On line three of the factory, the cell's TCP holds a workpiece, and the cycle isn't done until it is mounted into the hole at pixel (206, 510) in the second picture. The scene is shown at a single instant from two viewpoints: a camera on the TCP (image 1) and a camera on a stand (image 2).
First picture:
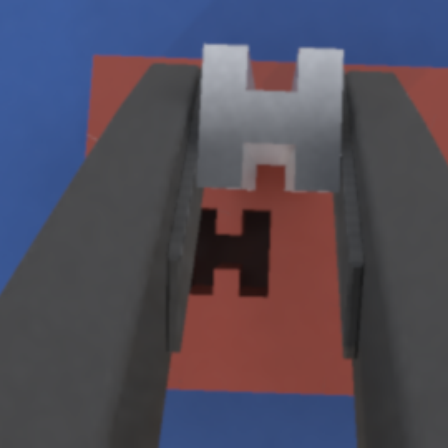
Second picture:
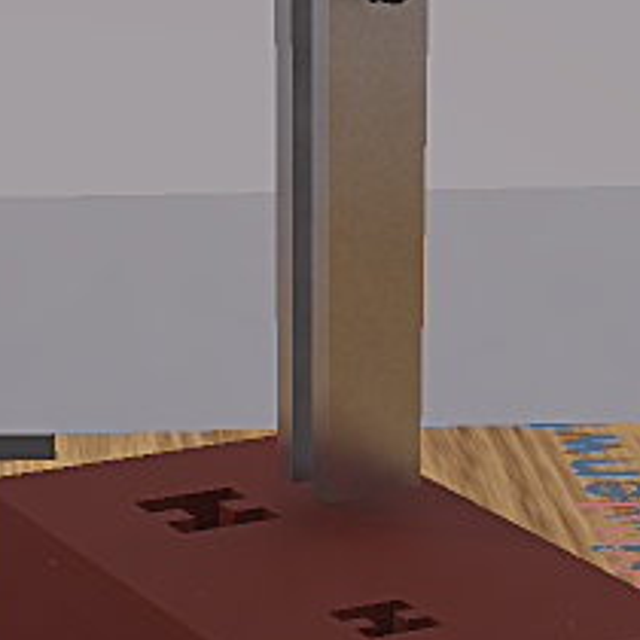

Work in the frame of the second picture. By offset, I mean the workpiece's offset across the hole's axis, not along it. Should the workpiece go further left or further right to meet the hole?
left
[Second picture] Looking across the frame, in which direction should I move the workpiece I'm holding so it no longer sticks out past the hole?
To the left.
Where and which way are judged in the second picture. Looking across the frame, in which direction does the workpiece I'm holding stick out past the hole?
To the right.
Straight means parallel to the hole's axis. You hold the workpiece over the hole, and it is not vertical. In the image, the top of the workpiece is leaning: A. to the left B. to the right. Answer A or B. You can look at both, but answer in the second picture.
A
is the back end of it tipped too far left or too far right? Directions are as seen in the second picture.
left
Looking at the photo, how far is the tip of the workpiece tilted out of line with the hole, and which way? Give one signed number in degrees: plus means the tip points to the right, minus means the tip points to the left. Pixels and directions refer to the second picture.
2°
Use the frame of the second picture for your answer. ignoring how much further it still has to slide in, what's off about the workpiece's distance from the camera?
it's too far
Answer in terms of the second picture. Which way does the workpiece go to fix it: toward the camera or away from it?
Toward the camera, 2 mm.
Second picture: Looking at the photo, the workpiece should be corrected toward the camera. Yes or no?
Yes
